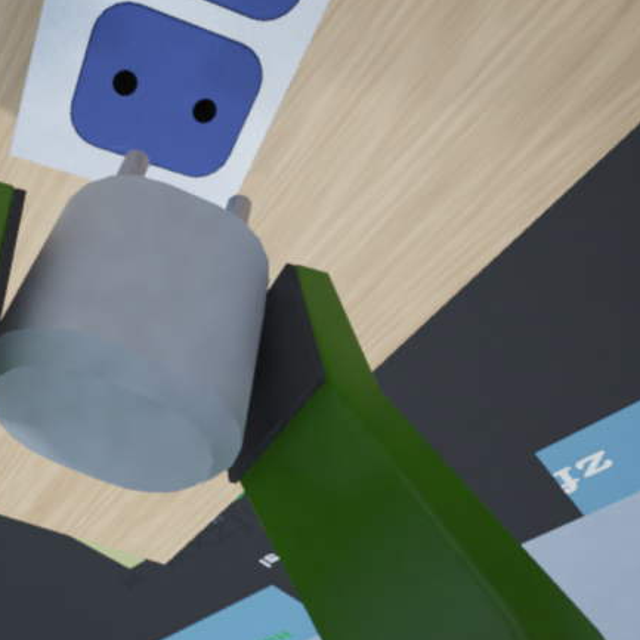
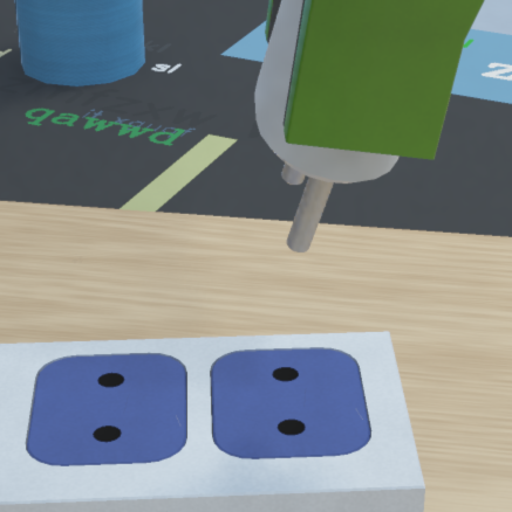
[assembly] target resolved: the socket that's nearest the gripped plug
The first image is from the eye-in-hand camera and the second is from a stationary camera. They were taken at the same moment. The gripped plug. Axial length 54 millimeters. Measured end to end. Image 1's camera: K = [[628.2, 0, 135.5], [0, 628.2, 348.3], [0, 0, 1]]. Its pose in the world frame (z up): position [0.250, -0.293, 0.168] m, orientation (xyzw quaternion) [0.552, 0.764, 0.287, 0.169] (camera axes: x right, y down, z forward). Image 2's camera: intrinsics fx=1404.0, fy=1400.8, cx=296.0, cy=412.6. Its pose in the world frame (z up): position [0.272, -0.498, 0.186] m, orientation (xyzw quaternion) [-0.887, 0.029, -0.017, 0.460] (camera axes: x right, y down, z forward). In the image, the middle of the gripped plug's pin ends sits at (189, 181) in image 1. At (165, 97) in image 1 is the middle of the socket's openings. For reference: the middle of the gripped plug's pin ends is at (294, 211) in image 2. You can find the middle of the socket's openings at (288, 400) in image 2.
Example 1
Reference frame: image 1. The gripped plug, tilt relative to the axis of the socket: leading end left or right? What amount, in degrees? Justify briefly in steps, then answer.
Leading end at (189, 181)
50 mm back along its center line: (108, 410)
If it were straight, that would be at (245, 373)
The difference has a component of 145.8 px left
At about 8.68 px/mm, that's 145.8 / 8.68 = 16.8 mm
Its back end leans asin(16.8 / 50) = 20° that way, so its leading end points right
=> Right, 20°
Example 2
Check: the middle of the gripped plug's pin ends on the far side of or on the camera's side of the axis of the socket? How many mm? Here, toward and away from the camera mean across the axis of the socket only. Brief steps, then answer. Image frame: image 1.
Image 1: leading end at (189, 181), socket at (165, 97)
Image 2: leading end at (294, 211), socket at (288, 400)
Let g be the gap along the axis, d the offset away from image 1's camera, and s the offset to the right in image 1
s ≈ -0.3 mm
In image 1 it looks 14.1 mm out along the axis: 0.31 g + 0.95 d = 14.1
In image 2 it looks 35.0 mm out along the axis: 0.82 g + 0.38 d + 0.42 s = 35.0
Solving: g = 42.4 mm, d = 1.0 mm
=> Far side, 1.0 mm
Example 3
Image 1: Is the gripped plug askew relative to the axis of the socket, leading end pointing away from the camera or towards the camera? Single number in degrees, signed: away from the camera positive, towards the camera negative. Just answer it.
-3
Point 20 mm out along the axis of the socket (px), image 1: (175, 129)
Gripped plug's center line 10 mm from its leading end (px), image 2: (309, 170)
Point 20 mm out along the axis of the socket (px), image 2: (288, 315)
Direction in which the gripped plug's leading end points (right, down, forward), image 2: [-0.26, 0.64, 0.72]
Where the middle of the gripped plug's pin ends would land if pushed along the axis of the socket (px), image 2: (293, 398)
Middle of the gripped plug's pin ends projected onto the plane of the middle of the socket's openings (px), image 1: (165, 103)
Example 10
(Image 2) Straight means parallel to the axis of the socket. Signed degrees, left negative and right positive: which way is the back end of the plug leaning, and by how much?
+15°
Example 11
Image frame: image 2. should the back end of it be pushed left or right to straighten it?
left
